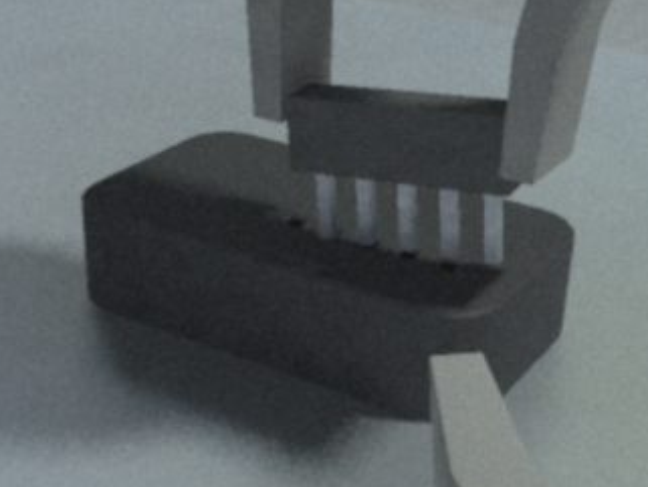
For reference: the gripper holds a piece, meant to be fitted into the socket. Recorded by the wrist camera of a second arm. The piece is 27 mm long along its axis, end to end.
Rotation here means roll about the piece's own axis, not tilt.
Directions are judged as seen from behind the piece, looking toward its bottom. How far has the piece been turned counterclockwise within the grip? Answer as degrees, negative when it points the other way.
4
